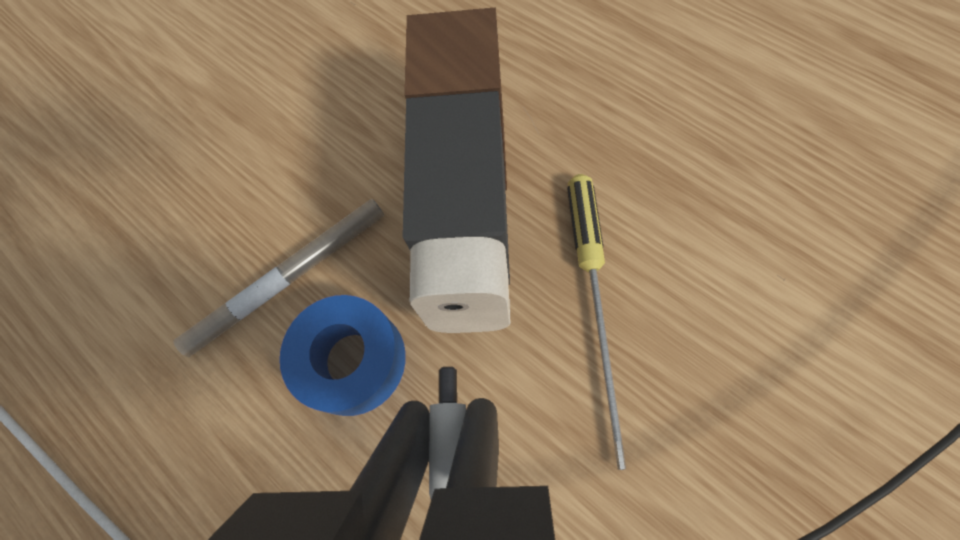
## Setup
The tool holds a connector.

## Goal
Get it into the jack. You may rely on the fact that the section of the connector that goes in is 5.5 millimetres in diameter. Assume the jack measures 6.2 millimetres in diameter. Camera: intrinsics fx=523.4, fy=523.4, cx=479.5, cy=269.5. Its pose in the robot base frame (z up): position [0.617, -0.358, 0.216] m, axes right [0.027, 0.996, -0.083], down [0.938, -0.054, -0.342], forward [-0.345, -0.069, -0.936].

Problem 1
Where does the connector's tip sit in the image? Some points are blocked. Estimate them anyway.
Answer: (447, 367)
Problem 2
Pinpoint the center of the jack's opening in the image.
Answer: (453, 307)
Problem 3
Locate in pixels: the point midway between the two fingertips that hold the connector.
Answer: (449, 429)
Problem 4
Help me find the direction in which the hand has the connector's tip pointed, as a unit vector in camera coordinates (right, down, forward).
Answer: [-0.03, -0.93, 0.36]
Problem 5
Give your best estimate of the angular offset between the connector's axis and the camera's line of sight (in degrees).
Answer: 79 degrees
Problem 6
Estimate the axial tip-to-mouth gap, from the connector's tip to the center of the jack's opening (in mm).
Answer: 20.0 mm
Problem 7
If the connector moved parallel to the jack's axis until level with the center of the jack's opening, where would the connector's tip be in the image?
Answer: (447, 303)
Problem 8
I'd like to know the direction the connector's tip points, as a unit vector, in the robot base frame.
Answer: [-1.00, 0.00, -0.02]
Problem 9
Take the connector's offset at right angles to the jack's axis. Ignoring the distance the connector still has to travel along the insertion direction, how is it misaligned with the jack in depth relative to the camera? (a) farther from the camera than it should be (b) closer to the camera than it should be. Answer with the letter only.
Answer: b
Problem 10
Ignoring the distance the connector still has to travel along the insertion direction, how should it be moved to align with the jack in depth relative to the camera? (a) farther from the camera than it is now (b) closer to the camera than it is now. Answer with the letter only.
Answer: a
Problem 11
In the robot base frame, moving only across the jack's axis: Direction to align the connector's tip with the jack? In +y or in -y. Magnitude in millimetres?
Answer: +y, 1.3 mm
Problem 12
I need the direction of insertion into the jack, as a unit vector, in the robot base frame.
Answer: [-1.00, 0.00, 0.00]
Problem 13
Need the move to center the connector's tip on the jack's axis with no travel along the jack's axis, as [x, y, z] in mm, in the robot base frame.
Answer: [0.0, 1.3, -4.8]
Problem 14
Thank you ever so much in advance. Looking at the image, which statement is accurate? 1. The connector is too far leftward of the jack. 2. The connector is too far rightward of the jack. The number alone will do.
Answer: 1
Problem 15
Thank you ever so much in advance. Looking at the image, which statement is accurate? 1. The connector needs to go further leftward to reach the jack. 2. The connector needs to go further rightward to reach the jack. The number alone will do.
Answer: 2
